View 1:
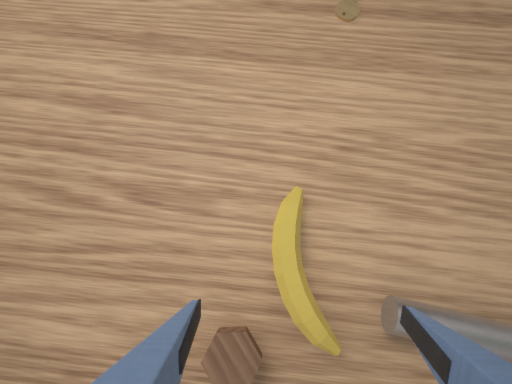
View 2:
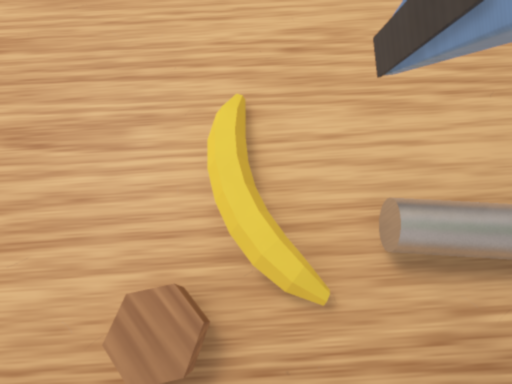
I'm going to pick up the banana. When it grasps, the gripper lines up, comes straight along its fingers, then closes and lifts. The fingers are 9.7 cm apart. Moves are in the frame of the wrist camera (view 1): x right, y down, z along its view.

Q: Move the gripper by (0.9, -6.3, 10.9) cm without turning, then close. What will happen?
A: The fingers miss it, and close on air.
